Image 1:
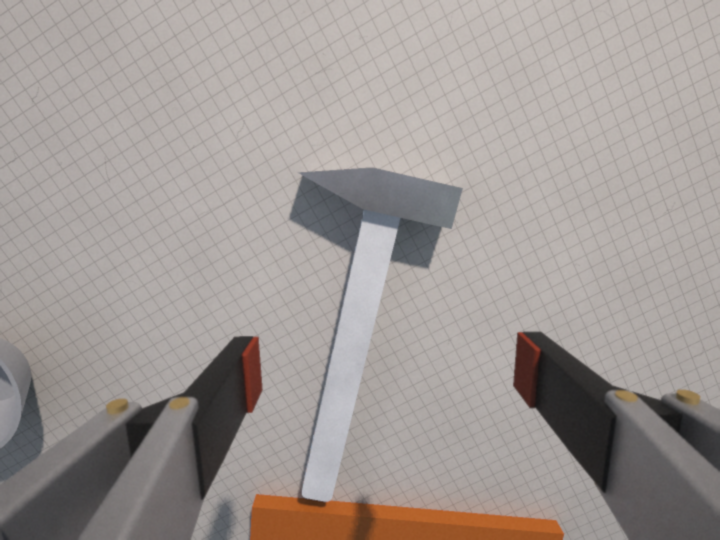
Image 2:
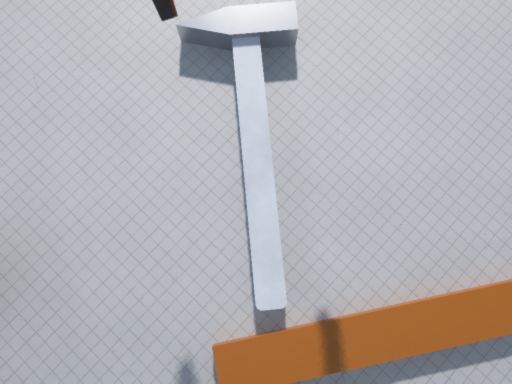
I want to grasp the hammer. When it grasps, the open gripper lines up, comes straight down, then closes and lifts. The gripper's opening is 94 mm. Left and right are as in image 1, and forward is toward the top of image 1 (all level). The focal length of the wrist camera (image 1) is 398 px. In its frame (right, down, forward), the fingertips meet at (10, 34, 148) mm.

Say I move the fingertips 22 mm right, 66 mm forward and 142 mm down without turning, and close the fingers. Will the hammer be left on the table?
Yes
